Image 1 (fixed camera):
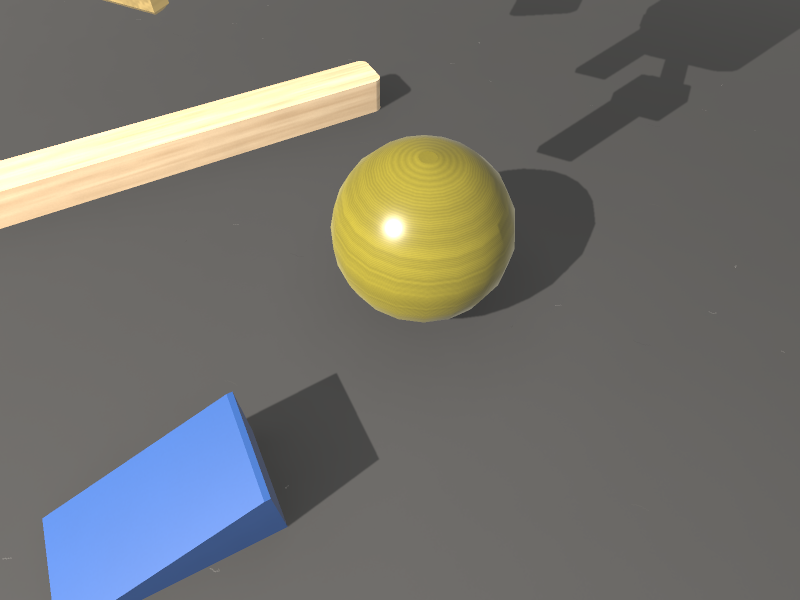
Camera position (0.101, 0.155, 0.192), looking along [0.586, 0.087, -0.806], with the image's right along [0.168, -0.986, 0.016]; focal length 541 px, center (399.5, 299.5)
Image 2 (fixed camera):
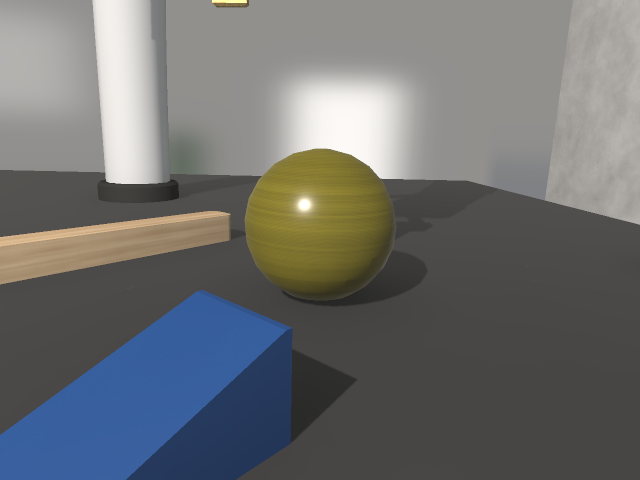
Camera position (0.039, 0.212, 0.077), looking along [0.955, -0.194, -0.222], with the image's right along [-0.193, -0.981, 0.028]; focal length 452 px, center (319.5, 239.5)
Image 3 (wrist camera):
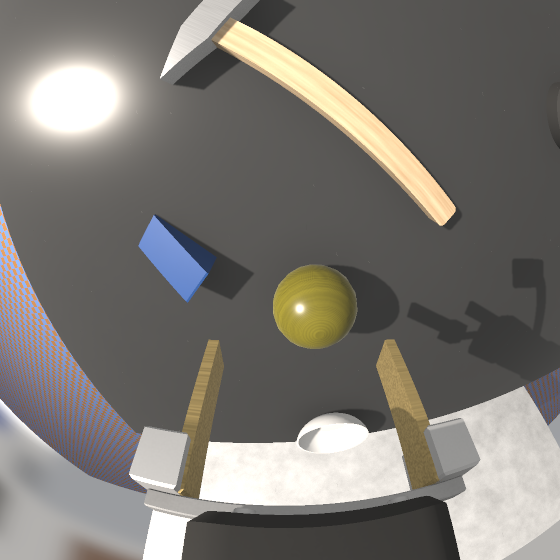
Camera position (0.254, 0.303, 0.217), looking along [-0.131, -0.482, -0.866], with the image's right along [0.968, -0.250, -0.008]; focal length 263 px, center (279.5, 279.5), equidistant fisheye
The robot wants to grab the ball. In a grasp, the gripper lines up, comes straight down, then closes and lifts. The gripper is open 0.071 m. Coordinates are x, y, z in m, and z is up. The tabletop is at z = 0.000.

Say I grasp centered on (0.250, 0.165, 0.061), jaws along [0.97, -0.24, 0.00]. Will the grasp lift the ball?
No.
